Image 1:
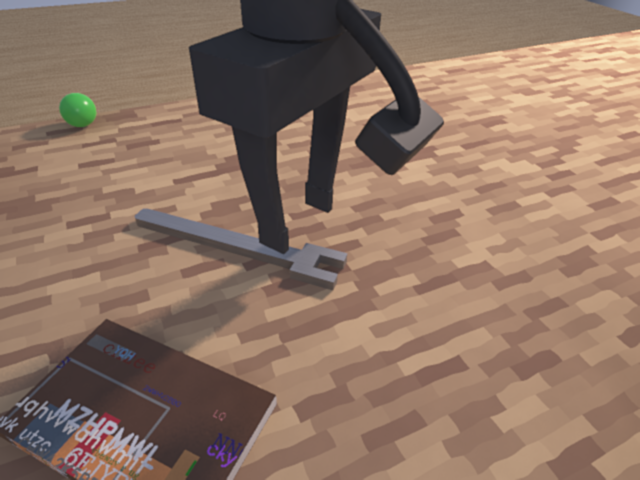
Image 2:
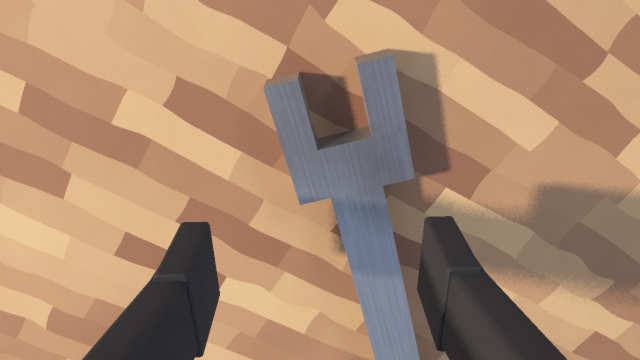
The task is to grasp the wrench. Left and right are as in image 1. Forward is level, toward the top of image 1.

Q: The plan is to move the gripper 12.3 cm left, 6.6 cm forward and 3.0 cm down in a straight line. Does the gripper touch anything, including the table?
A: Yes.
